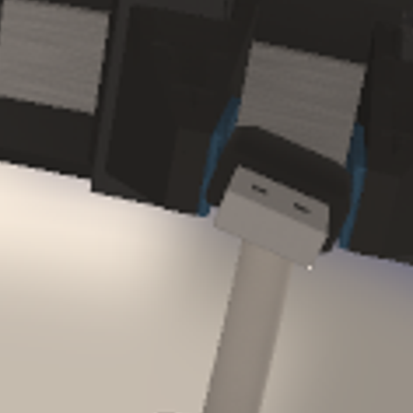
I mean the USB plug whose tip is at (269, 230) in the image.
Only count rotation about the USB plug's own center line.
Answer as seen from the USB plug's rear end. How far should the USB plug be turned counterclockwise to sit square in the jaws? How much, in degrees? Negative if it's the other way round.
-11
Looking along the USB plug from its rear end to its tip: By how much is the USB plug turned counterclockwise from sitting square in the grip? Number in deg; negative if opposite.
+11
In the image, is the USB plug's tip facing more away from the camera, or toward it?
toward
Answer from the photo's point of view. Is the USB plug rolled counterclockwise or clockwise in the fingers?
clockwise
